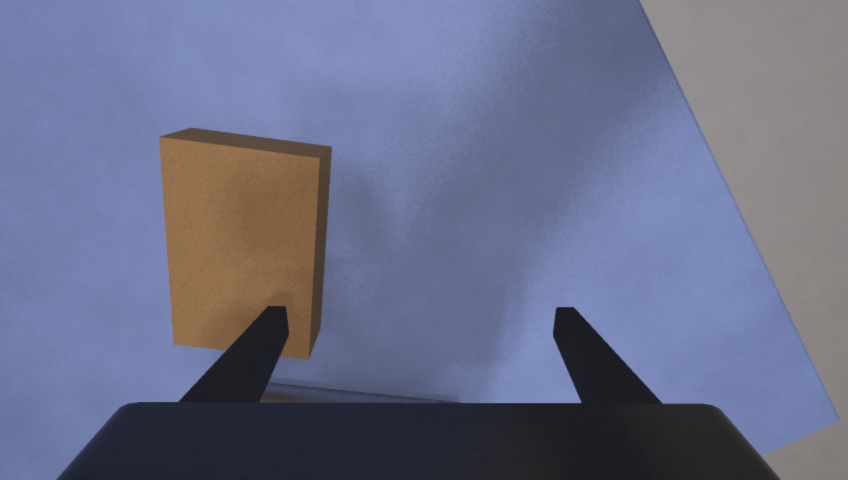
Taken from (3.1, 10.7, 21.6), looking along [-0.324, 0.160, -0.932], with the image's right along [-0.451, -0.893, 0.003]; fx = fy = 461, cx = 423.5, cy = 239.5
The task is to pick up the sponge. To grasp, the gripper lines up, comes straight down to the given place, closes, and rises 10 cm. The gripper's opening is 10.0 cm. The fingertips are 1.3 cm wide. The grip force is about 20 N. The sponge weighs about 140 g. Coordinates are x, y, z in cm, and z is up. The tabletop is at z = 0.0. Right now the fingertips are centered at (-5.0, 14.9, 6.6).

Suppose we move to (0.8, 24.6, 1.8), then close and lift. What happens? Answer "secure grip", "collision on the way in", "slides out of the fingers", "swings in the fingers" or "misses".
collision on the way in

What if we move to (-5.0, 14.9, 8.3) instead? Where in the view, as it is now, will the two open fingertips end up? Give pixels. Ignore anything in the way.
(274, 346) and (567, 346)

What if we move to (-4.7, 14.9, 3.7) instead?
(302, 280) and (534, 281)

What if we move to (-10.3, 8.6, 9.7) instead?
(512, 423) and (817, 423)
